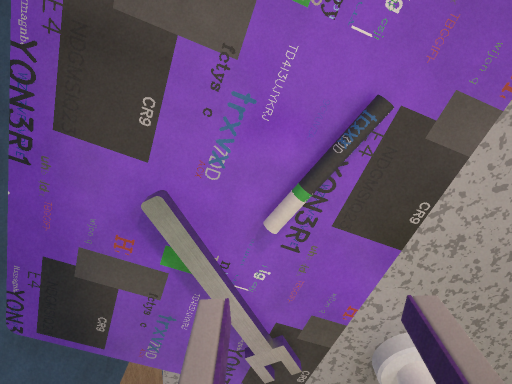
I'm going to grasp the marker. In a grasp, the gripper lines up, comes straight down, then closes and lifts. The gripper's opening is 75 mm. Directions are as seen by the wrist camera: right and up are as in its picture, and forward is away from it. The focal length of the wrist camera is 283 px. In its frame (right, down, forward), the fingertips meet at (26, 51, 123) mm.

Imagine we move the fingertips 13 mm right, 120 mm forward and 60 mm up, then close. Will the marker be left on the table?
No

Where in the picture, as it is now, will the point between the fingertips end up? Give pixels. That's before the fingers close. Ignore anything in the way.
(301, 181)

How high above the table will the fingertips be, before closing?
6 mm

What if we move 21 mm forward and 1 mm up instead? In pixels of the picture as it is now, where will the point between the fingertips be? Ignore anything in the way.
(307, 290)

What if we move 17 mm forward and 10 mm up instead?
(308, 274)

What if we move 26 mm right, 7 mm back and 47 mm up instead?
(382, 201)

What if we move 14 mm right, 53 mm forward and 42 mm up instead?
(320, 206)

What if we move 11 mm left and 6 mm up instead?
(291, 295)

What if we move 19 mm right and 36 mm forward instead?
(335, 281)

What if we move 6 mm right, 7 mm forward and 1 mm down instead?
(325, 304)
